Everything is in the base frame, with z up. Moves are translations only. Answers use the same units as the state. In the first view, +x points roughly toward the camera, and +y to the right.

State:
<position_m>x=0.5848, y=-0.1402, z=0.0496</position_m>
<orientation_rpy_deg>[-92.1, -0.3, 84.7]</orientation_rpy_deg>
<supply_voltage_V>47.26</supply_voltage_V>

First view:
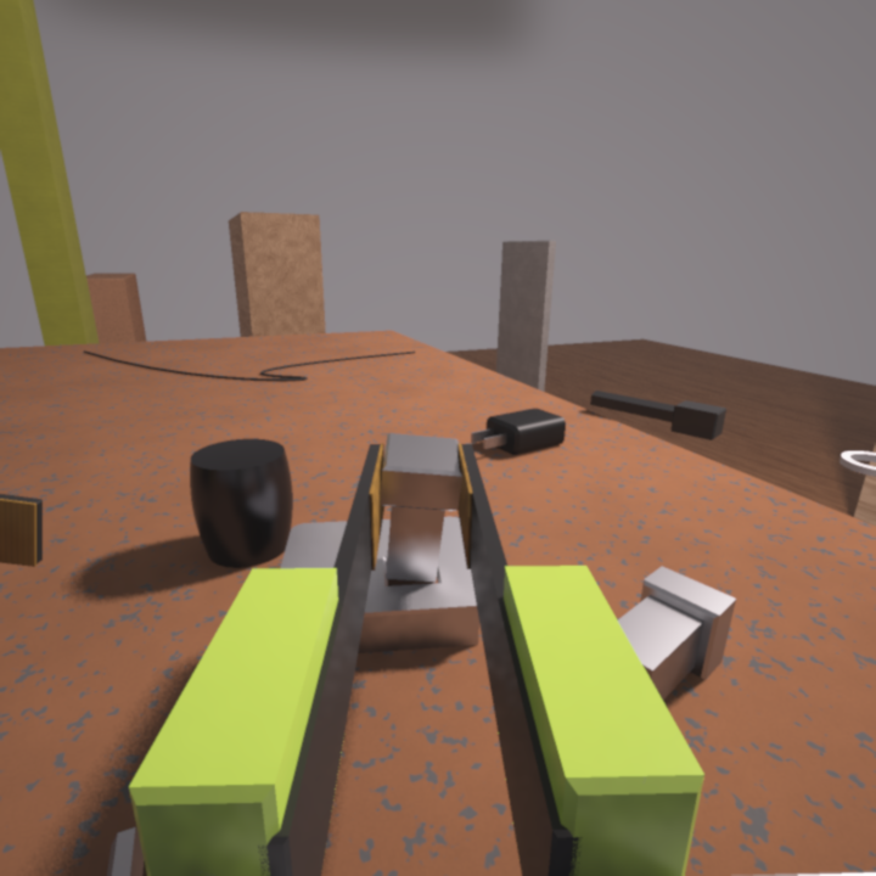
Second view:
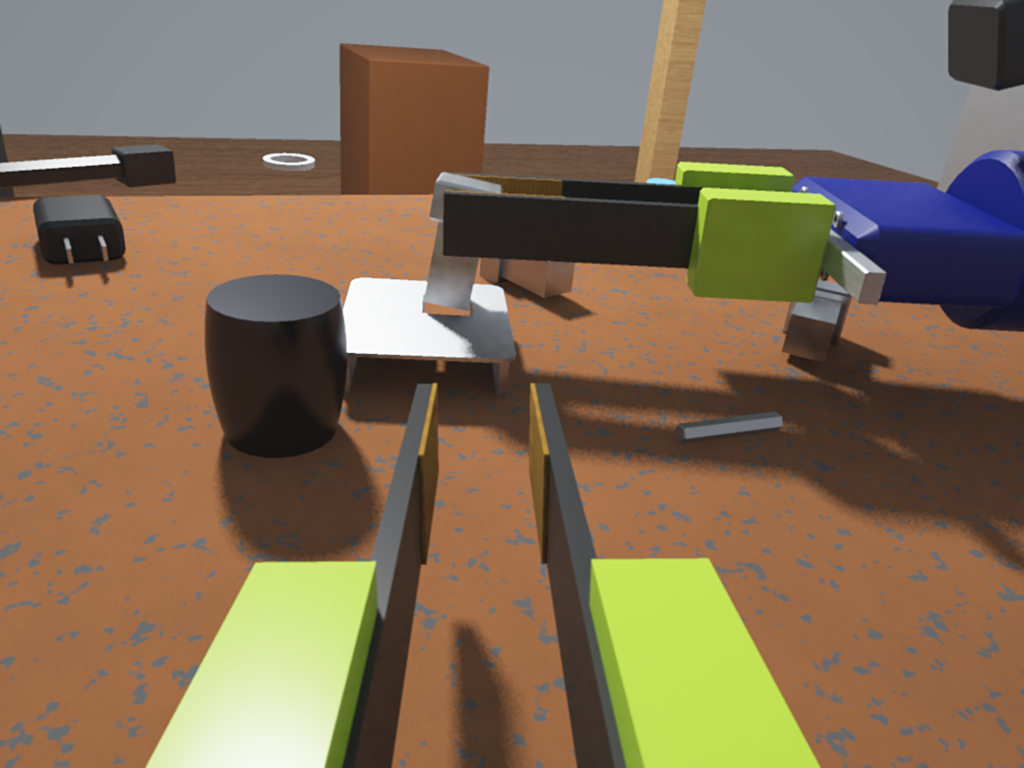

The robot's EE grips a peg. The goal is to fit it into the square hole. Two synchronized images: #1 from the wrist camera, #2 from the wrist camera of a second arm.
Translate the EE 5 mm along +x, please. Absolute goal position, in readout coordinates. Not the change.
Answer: x=0.5898, y=-0.1402, z=0.0496
